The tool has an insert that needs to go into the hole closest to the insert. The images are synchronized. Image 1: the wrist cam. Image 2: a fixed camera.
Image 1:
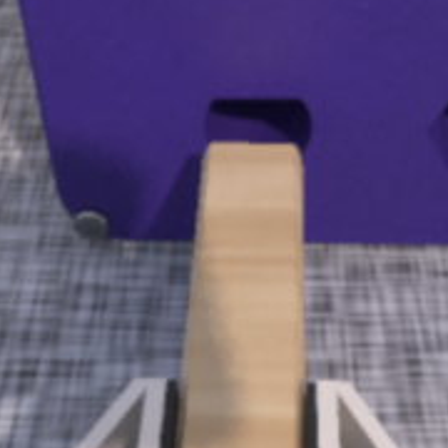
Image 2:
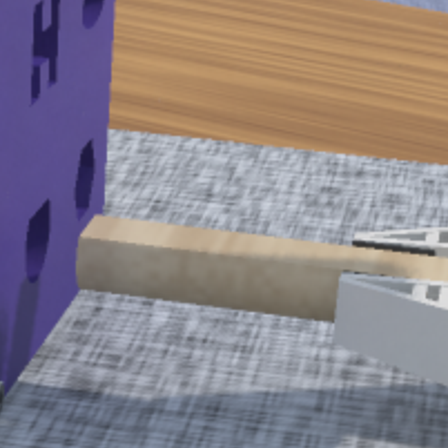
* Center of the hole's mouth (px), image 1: (258, 128)
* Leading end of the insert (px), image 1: (252, 167)
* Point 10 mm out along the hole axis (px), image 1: (256, 167)
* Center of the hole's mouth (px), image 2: (38, 236)
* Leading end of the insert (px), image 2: (86, 247)
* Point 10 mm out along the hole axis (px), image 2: (93, 243)
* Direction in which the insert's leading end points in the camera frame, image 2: [-0.97, -0.14, 0.21]
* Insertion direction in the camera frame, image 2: [-0.97, -0.14, 0.21]
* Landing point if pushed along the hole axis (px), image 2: (37, 241)
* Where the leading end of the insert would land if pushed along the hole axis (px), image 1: (254, 131)
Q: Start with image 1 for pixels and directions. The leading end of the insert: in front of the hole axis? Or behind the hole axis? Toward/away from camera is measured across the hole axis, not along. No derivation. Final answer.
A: Behind
